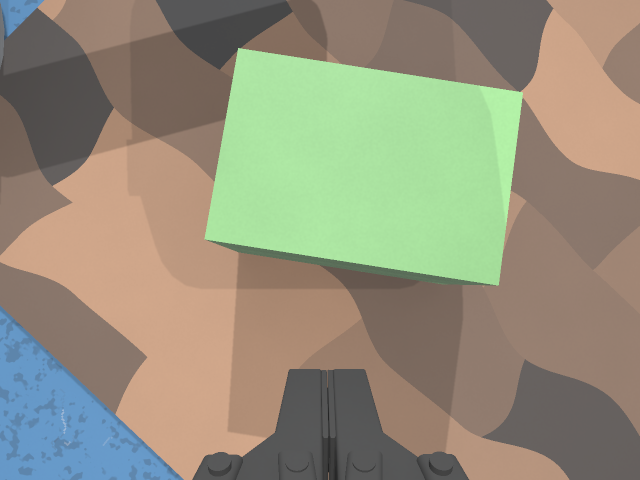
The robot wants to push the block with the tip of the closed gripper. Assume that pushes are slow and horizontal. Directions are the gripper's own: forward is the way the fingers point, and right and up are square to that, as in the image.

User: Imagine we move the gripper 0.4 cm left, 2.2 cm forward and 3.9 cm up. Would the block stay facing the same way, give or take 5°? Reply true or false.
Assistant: false

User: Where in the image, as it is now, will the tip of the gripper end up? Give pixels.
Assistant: (310, 224)

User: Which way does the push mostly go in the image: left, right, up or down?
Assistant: up

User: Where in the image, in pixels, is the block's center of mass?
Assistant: (356, 185)

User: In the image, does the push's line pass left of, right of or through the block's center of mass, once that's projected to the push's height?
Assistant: Left of it
